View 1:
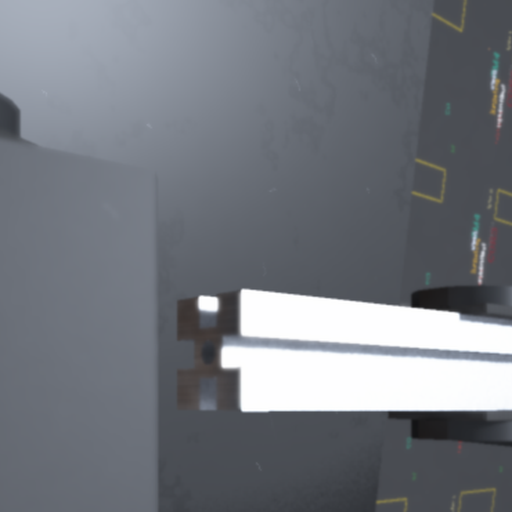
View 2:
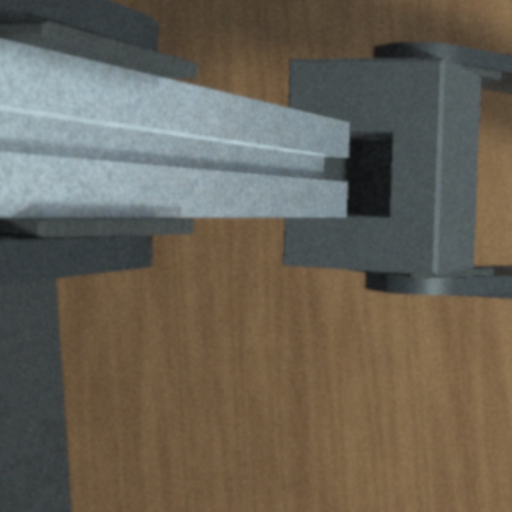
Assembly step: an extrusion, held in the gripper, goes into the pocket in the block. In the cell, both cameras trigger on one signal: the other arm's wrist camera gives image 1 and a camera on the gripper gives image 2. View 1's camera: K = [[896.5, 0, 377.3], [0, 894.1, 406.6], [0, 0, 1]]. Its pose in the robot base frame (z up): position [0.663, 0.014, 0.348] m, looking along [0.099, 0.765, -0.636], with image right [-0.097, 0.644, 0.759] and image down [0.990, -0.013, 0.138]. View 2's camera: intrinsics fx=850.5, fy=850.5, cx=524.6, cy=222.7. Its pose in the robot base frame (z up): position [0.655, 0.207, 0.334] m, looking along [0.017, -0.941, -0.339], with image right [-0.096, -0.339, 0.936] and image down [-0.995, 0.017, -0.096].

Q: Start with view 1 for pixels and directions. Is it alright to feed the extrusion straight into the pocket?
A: Yes. It's lined up and straight, so guide it straight in.
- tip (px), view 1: [208, 352]
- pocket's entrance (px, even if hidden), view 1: [85, 346]
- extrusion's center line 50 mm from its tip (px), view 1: [458, 365]
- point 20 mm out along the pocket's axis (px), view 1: [227, 353]
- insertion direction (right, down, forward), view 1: [-0.71, 0.00, -0.70]
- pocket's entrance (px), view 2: [352, 173]
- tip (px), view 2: [305, 168]
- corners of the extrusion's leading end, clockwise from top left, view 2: [265, 121], [349, 122], [346, 217], [261, 213]
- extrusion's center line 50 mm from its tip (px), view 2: [66, 142]
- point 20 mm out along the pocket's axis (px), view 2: [295, 167]
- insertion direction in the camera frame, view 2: [0.25, -0.01, 0.97]
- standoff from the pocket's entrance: 17.0 mm
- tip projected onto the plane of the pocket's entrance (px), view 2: [352, 173]
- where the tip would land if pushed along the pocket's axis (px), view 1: [85, 346]

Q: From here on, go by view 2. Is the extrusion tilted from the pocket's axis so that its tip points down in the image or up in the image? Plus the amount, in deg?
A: 0°
